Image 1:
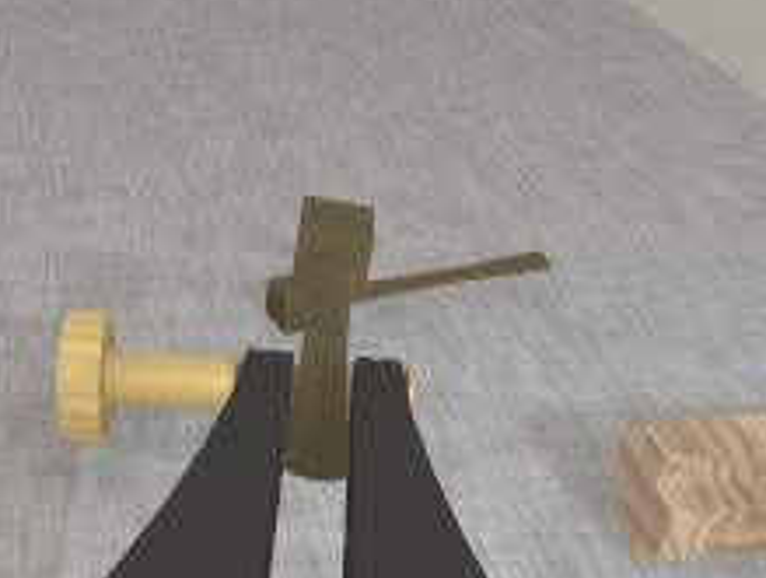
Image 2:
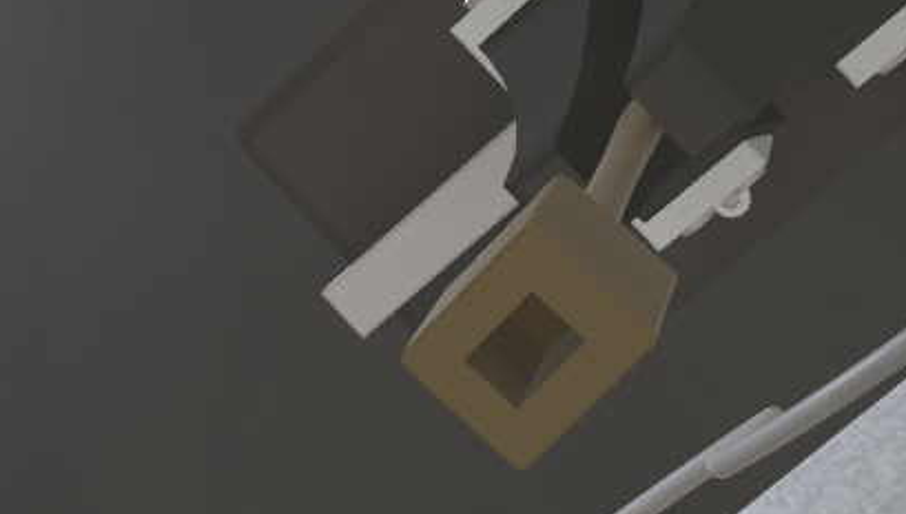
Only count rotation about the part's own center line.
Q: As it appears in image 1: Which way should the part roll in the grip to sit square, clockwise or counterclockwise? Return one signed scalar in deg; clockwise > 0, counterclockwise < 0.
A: -5
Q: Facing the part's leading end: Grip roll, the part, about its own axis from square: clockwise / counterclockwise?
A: counterclockwise
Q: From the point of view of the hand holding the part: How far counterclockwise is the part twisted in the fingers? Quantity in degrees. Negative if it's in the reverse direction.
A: -5
